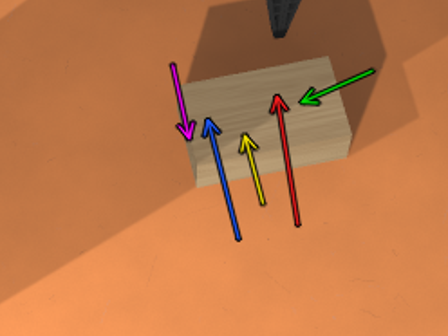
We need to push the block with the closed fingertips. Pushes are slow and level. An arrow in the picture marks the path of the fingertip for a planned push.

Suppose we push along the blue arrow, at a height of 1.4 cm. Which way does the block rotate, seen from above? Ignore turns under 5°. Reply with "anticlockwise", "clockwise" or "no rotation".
clockwise

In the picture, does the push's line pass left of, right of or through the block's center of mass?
Left of it

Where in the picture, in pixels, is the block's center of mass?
[262, 121]

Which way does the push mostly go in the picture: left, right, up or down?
up

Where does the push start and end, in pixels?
From [238, 239] to [207, 119]
